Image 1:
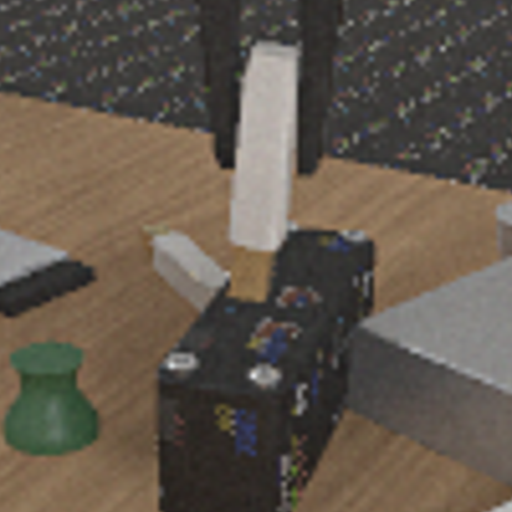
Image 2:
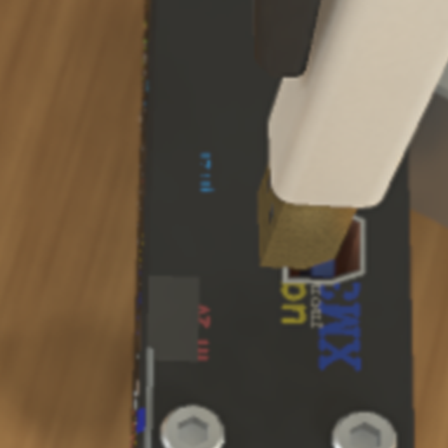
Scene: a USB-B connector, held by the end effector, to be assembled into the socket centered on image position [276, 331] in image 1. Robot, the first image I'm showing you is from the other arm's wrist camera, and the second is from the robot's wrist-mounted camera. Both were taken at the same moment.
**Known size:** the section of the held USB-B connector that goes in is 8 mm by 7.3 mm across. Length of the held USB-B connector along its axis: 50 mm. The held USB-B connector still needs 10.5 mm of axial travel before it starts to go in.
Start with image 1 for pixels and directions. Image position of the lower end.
[250, 293]
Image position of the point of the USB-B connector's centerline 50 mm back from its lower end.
[276, 53]
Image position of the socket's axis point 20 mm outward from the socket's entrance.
[278, 243]
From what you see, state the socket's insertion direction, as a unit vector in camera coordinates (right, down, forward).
[-0.03, 0.86, 0.50]
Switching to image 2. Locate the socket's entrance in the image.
[323, 245]
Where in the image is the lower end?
[295, 233]
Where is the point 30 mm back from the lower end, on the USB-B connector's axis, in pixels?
[379, 27]
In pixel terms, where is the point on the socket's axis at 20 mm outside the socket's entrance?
[355, 126]
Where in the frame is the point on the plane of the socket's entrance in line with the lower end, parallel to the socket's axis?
[282, 289]
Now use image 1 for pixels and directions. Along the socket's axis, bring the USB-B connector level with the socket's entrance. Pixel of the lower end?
[250, 339]
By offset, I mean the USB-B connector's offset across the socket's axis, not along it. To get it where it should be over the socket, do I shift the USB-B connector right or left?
right
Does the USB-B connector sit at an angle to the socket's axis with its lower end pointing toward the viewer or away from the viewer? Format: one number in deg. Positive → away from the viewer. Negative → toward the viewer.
1.5
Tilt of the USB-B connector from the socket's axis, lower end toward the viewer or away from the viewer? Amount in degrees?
Away, 1.5 deg
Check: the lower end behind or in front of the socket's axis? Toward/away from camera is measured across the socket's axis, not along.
In front
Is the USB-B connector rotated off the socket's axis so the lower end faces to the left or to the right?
Left
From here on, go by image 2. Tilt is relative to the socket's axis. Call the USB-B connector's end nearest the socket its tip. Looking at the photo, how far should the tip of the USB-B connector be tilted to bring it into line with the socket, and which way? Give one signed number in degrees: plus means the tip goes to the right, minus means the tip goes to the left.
5.3°
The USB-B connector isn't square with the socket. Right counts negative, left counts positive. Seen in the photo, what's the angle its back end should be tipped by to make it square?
5.3°
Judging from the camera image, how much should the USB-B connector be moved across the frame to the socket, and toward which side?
3.1 mm toward the right
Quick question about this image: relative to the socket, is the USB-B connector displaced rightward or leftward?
It's displaced leftward.
